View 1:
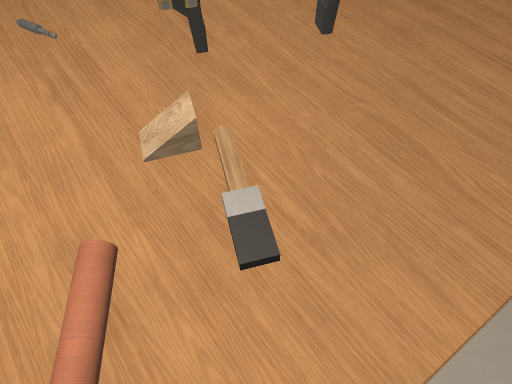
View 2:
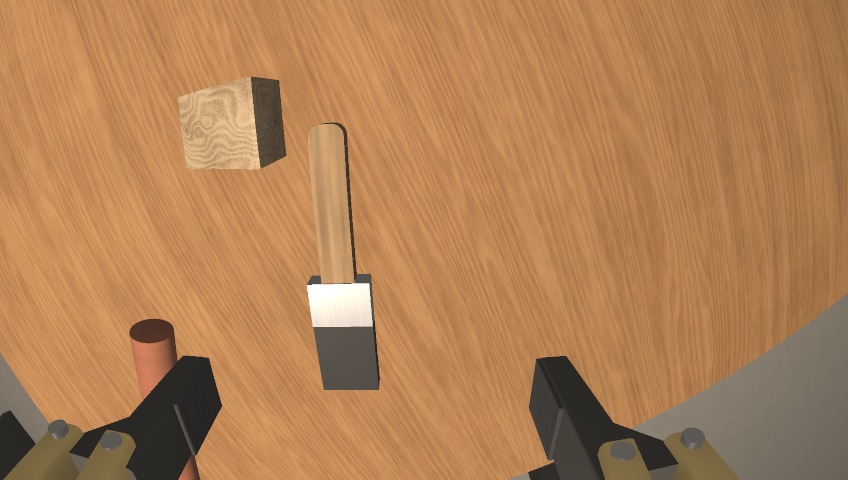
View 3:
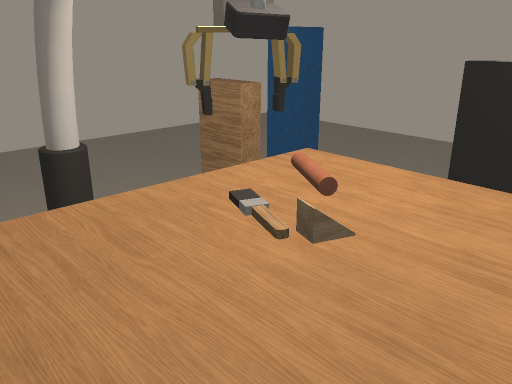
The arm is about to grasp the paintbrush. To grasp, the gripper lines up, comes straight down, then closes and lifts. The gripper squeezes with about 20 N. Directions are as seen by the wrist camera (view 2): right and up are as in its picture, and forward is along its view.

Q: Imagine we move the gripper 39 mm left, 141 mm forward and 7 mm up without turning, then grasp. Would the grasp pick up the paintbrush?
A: Yes

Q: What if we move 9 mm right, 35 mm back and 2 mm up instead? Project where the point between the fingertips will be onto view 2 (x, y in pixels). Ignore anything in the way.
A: (397, 447)
